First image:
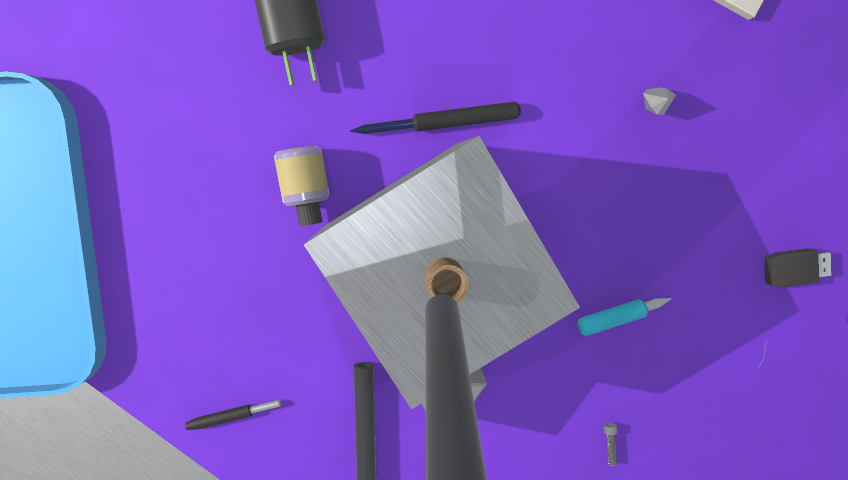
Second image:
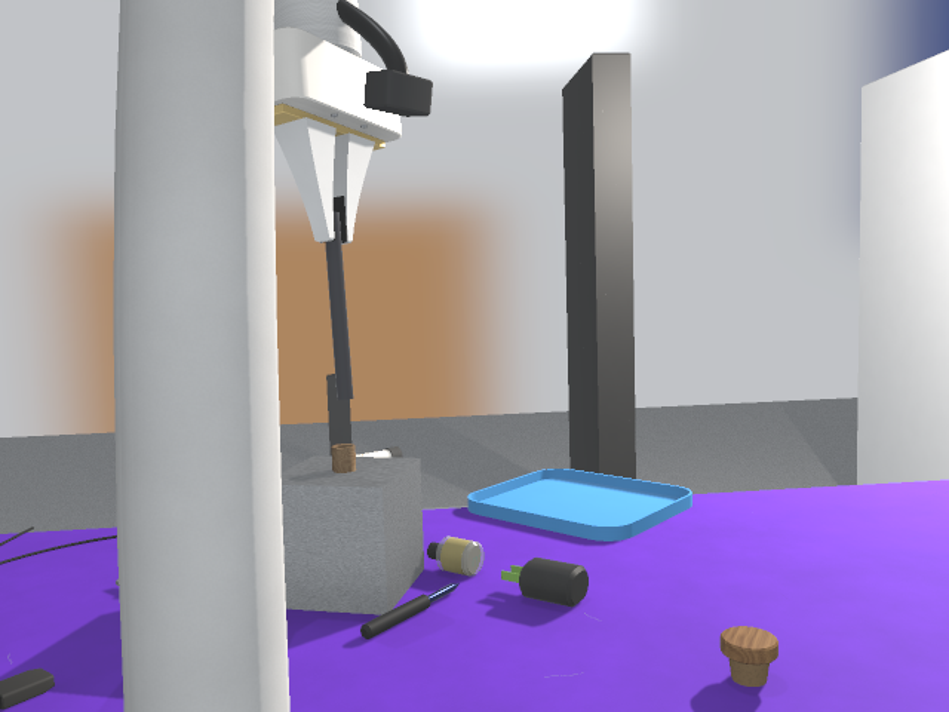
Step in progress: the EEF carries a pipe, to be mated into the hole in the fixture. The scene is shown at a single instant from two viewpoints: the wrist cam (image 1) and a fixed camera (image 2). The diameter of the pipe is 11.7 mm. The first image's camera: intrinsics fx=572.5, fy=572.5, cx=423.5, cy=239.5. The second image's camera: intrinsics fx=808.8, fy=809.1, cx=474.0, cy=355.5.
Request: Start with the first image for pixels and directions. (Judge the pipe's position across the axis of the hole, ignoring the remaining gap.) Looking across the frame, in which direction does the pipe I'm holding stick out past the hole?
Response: To the left.
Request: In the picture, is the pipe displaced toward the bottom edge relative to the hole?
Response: Yes
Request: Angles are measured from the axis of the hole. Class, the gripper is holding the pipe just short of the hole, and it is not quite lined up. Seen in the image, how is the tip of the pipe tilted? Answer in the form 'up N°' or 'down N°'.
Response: up 7°
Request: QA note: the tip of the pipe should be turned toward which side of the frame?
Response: Left
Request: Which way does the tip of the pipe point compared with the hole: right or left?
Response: Right
